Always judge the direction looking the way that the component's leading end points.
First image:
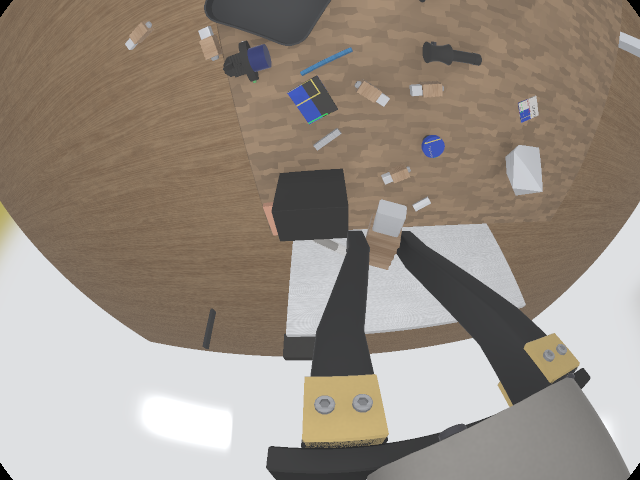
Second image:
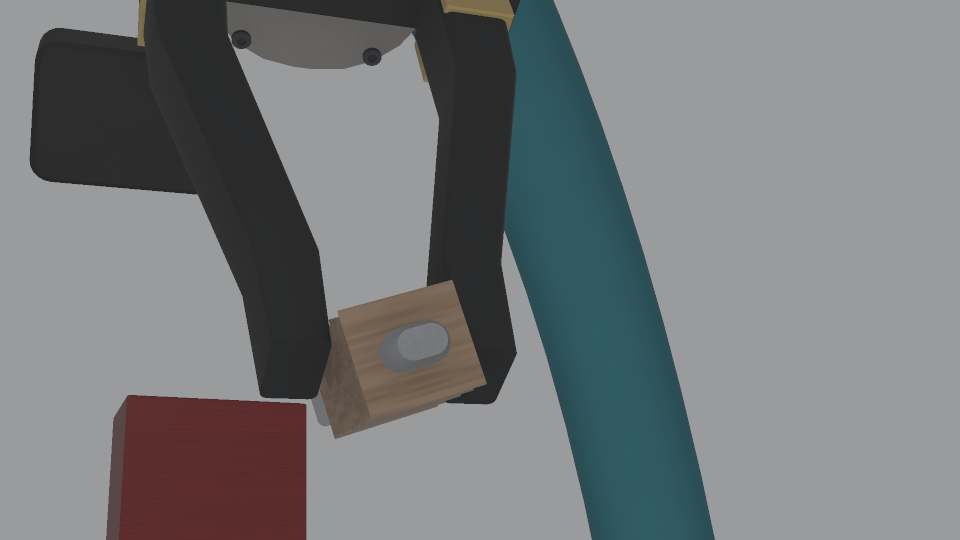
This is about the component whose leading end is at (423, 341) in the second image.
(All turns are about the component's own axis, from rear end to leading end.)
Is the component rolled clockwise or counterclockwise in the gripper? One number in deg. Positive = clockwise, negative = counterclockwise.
18.2

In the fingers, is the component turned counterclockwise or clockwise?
clockwise

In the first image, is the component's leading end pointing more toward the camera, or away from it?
away
